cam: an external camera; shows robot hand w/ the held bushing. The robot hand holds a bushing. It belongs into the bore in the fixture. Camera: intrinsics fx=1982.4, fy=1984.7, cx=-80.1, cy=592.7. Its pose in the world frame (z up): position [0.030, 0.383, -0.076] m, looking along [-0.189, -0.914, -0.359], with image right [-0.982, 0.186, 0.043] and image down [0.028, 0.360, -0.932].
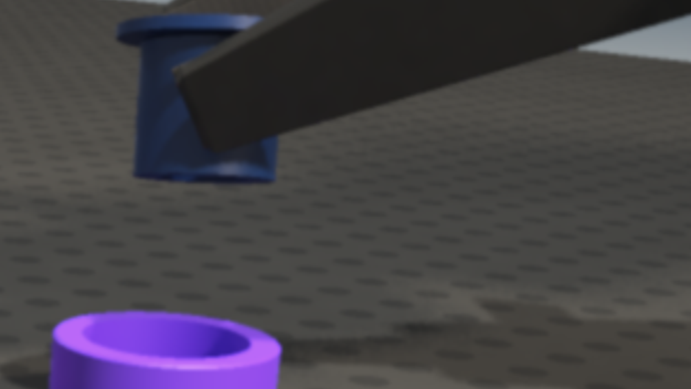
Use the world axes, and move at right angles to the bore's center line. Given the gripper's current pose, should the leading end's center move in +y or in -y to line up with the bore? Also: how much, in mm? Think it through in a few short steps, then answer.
Move right ≈ -3.8 mm, along [-0.95, 0.32, 0.00]
Move away from the camera ≈ -11.7 mm, along [-0.32, -0.95, 0.00]
y: -3.8 × 0.32 + -11.7 × -0.95 = 9.9 mm
Answer: 9.9 mm +y

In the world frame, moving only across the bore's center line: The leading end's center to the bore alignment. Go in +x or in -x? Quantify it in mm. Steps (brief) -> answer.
Move right ≈ -3.8 mm, along [-0.95, 0.32, 0.00]
Move away from the camera ≈ -11.7 mm, along [-0.32, -0.95, 0.00]
x: -3.8 × -0.95 + -11.7 × -0.32 = 7.4 mm
Answer: 7.4 mm +x

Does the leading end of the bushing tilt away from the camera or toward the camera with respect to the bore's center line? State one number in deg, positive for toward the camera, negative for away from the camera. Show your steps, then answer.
If it were straight, the bushing would be seen about 81° from end-on
It's seen about 94° from end-on
Its rear end leans 94 - 81 = 13° away from the camera, so its leading end points toward the camera
Answer: +13

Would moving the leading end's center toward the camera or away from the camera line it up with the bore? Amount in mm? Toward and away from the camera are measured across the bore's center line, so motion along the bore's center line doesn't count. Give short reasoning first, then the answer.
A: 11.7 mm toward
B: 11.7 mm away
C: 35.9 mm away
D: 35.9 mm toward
Leading end at x=203, y=178, bore at x=166, y=337
Gap along the axis ≈ 24.9 mm
Pushed straight in, it lands at x=190, y=323
Its miss has a component of 15.7 px away from the camera
Scale that way ≈ 1.34 px/mm
Offset = 15.7 / 1.34 = 11.7 mm
Answer: A

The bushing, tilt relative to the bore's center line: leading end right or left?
Right

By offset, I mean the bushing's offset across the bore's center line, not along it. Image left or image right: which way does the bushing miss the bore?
Image right

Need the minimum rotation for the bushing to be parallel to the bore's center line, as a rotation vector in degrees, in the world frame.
[-13, 3, 0]

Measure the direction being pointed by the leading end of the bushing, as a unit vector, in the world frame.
[0.04, 0.22, -0.97]

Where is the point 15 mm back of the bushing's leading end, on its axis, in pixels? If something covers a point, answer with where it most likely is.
x=209, y=87

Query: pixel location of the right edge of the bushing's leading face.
x=275, y=181

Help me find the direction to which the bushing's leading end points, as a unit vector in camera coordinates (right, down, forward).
[-0.04, 0.99, 0.14]

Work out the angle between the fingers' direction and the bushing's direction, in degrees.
65
